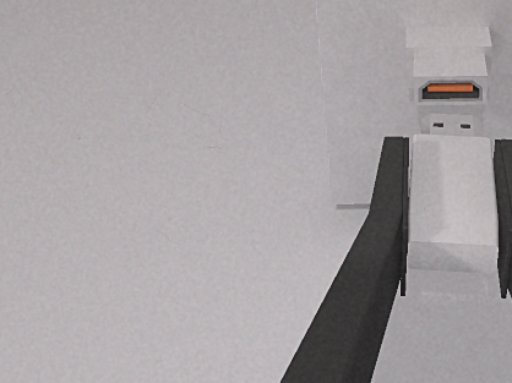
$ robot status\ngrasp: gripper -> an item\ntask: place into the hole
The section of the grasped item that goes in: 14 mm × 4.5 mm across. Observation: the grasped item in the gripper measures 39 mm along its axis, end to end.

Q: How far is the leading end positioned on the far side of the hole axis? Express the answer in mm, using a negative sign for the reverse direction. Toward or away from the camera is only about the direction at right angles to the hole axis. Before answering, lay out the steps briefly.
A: Leading end at [451, 121], hole at [450, 90]
Gap along the axis ≈ 10.3 mm
Pushed straight in, it lands at [449, 94]
Its miss has a component of 4.0 px farther from the camera
Scale that way ≈ 3.35 px/mm
Offset = 4.0 / 3.35 = 1.2 mm
Answer: 1.2
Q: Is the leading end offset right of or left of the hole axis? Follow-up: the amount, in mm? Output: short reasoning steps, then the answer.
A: Leading end at [451, 121], hole at [450, 90]
Gap along the axis ≈ 10.3 mm
Pushed straight in, it lands at [449, 94]
Its miss has a component of 1.5 px left
Scale that way ≈ 4.05 px/mm
Offset = 1.5 / 4.05 = 0.4 mm
Answer: 0.4 mm left
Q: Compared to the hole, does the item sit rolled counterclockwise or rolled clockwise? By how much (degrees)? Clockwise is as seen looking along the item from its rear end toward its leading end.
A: 3° clockwise
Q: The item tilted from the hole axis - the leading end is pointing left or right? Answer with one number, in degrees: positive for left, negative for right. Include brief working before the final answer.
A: Leading end at [451, 121]
30 mm back along its center line: [452, 221]
If it were straight, that would be at [458, 219]
The difference has a component of 6.2 px left
At about 5.13 px/mm, that's 6.2 / 5.13 = 1.2 mm
Its rear end leans asin(1.2 / 30) = 2° that way, so its leading end points right
Answer: -2
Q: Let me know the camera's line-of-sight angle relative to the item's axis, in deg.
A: 39
